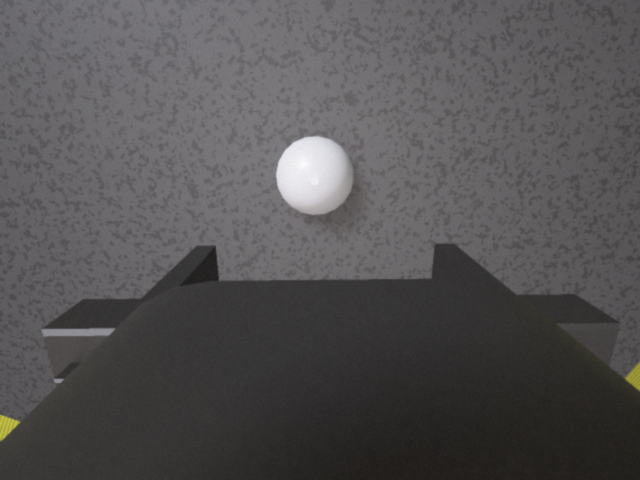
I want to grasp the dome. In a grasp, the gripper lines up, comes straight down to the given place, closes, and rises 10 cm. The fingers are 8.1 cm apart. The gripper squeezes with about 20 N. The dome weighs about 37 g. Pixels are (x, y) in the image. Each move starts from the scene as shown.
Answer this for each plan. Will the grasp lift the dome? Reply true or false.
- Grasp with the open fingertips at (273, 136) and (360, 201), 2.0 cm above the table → false
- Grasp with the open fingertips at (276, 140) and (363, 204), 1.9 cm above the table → false
